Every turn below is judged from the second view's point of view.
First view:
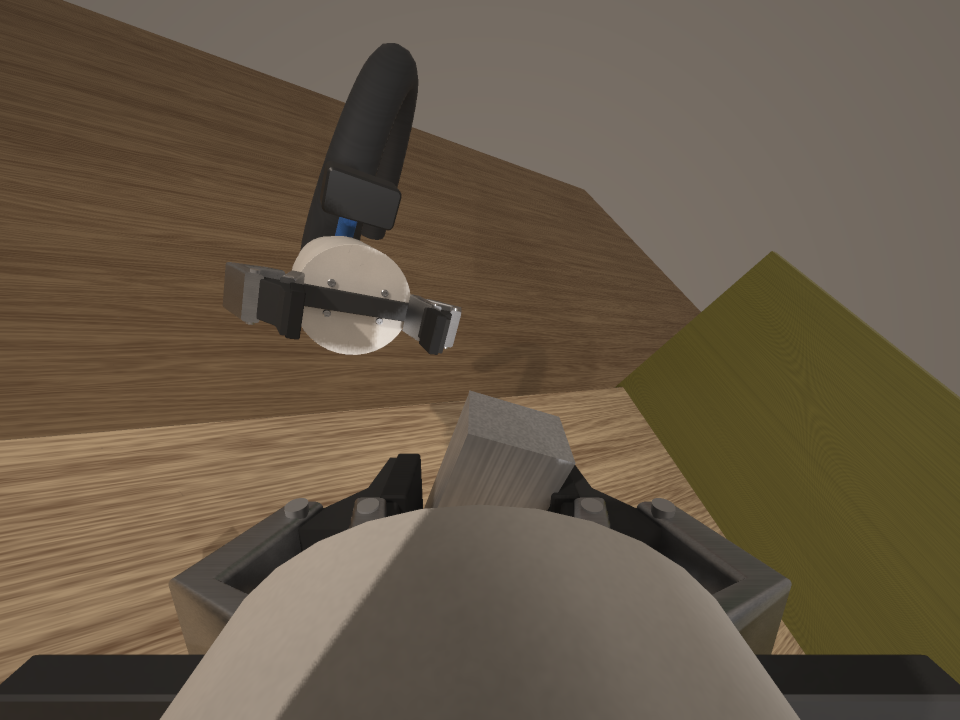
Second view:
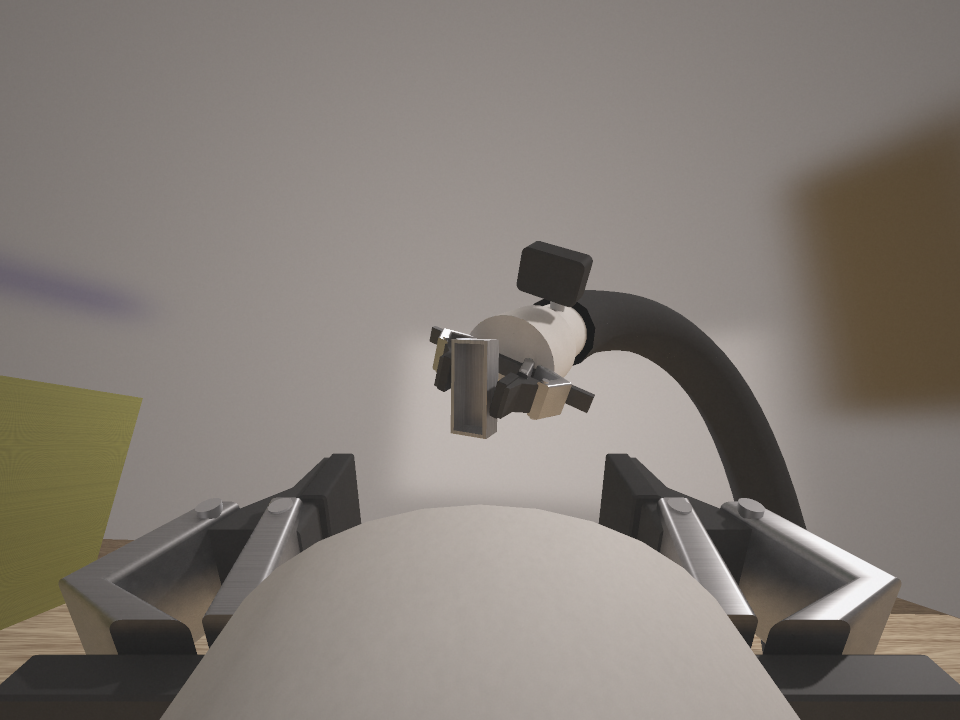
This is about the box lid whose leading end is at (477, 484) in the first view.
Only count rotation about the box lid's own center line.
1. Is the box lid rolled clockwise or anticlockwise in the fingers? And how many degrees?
anticlockwise, 19.1°

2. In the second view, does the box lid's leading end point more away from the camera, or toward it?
toward
